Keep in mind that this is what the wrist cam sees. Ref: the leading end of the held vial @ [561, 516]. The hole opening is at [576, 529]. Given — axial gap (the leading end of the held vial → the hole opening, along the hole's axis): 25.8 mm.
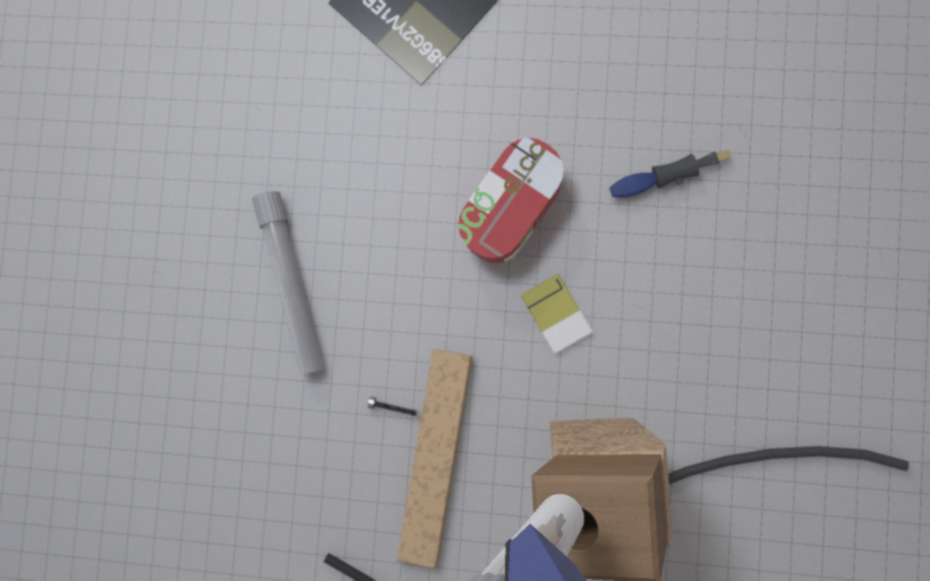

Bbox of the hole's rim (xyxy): [556, 507, 598, 550]
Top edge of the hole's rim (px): [576, 507]
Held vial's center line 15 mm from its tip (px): [551, 530]
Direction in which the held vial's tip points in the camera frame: [0.27, 0.07, 0.96]
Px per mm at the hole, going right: 3.7
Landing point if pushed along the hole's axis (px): [579, 494]
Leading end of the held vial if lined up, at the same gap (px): [559, 556]
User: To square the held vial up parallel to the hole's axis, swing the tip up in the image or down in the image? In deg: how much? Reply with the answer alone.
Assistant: 1 deg up
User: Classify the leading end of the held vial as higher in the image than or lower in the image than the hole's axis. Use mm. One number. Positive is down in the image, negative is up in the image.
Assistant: -9
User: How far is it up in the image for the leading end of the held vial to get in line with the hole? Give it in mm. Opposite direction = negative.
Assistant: -9
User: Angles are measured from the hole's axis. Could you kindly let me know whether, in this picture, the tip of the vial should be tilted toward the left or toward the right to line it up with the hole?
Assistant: The tip should be tilted toward the right.
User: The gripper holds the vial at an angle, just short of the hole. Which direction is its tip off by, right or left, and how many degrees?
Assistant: Left, 2 degrees
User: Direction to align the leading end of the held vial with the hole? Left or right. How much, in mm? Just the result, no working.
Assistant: 1 mm left
